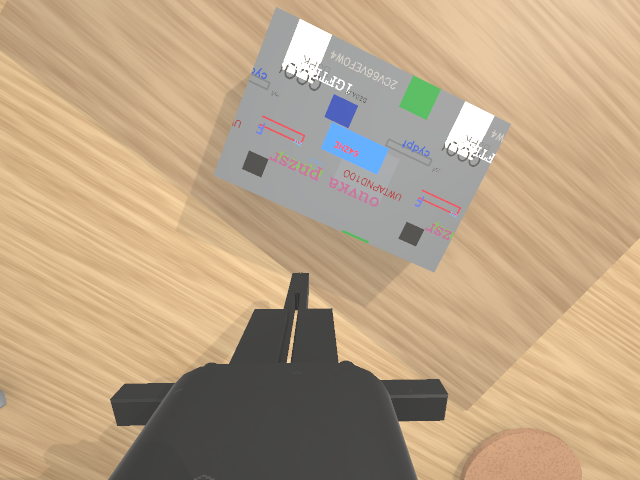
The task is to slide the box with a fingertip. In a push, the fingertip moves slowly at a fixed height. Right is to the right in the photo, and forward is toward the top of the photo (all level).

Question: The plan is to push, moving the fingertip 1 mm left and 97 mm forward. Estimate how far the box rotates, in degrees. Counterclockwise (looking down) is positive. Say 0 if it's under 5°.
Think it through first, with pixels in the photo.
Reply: The push goes from (301, 280) to (297, 106).
In the photo, it goes mostly up.
The center of mass is at (356, 155).
The push's line passes left of the center of mass.
Pushing up, left of the center of mass, turns it clockwise.
Answer: -36

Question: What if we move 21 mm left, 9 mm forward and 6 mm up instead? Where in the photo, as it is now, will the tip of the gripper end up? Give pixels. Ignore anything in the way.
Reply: (262, 267)

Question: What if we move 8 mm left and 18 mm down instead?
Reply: (291, 272)

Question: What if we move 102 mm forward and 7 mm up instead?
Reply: (297, 91)

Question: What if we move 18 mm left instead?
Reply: (271, 280)

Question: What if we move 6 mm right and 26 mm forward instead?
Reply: (310, 236)

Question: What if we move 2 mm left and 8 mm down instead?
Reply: (299, 276)
